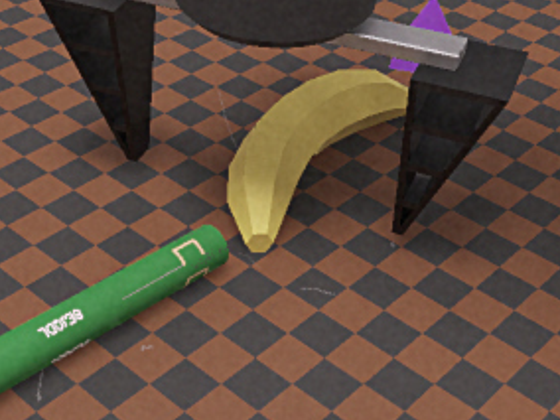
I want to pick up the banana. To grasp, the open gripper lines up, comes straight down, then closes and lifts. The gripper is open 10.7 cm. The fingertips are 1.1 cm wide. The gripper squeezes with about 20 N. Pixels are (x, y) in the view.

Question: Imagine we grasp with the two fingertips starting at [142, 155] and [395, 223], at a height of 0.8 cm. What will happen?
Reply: It's held firmly, and lifts cleanly.
